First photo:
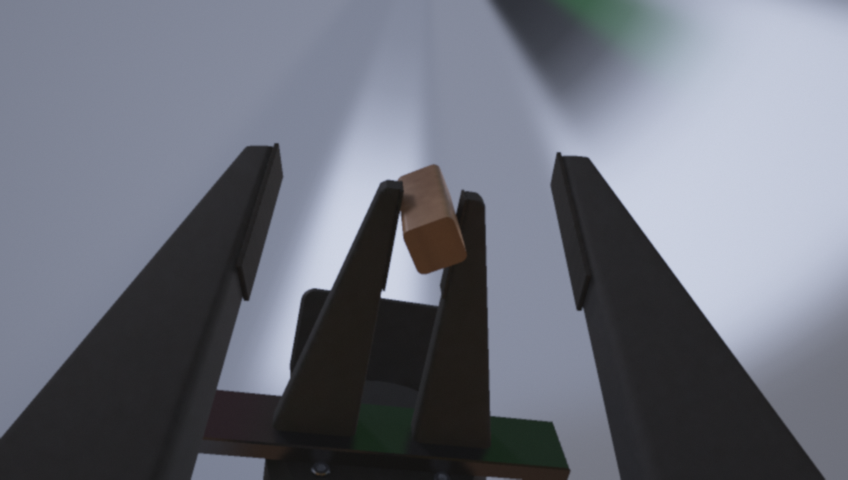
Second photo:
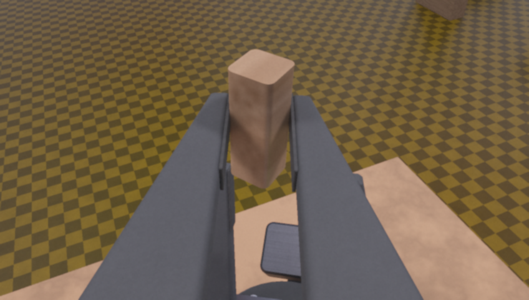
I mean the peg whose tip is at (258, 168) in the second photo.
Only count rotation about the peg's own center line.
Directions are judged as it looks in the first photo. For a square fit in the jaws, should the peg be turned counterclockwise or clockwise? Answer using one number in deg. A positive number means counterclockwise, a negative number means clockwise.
-31
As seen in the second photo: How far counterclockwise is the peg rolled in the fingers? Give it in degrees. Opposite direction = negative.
-31
